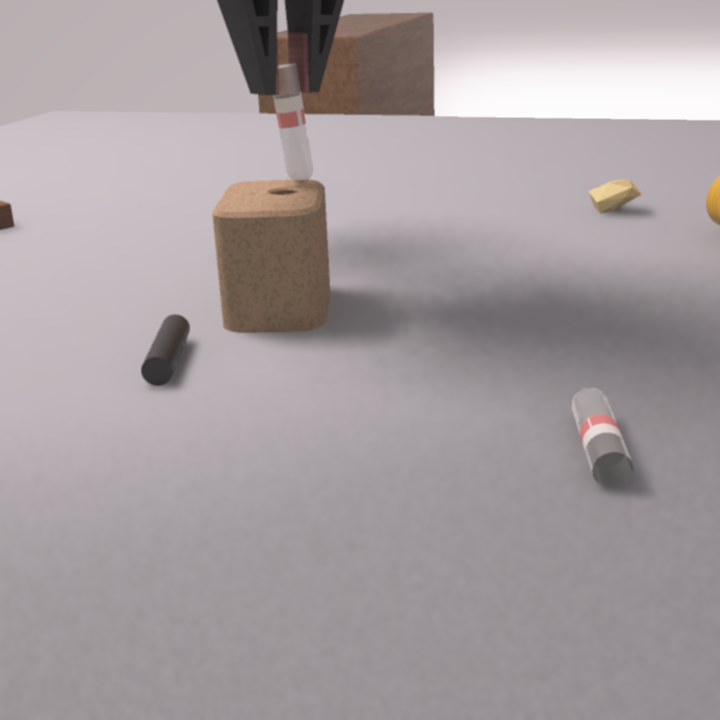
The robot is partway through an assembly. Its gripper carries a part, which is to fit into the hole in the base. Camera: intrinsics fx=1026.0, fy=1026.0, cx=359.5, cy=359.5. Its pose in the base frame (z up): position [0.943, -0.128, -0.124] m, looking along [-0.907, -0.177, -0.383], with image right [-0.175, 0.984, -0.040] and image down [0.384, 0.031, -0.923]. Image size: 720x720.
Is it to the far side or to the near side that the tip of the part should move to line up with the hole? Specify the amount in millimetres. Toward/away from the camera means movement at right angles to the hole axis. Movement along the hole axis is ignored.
near side, 9.2 mm
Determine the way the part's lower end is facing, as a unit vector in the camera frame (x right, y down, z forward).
[0.14, 0.91, 0.38]
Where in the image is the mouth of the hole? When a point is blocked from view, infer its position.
(283,190)
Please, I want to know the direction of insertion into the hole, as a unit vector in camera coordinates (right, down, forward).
[0.04, 0.92, 0.38]
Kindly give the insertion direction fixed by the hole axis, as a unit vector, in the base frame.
[0.00, 0.00, -1.00]
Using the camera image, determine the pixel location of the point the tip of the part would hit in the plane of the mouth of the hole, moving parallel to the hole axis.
(302,184)
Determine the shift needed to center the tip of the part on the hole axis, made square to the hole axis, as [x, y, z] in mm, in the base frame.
[10.7, -4.8, 0.0]
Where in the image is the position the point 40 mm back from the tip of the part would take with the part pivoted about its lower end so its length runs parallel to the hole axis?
(295,77)
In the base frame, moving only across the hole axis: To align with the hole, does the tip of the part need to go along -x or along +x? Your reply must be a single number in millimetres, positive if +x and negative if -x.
10.7
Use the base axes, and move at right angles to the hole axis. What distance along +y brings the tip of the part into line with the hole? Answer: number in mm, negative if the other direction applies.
-4.8
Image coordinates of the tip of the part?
(301,181)
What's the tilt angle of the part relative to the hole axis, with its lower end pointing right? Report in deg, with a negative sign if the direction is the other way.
6.0
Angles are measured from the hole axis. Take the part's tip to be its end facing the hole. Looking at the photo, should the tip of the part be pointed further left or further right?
It should be pointed further left.
